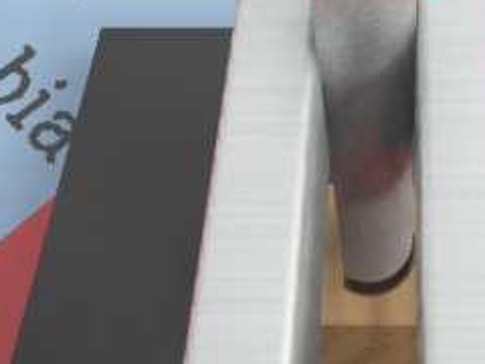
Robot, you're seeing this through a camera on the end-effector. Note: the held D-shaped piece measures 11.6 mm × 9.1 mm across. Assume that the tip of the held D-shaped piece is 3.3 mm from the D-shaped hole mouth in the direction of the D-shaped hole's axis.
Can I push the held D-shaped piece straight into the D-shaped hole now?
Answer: Yes. It's lined up and straight, so push it straight in.
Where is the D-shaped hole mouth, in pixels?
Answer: (369, 249)
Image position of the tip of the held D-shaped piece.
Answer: (369, 239)
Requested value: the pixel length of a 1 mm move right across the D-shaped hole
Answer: 7.2
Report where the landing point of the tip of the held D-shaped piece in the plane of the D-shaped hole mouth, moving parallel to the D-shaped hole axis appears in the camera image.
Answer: (370, 249)
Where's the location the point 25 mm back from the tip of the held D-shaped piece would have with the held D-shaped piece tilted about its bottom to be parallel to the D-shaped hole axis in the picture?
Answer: (364, 150)
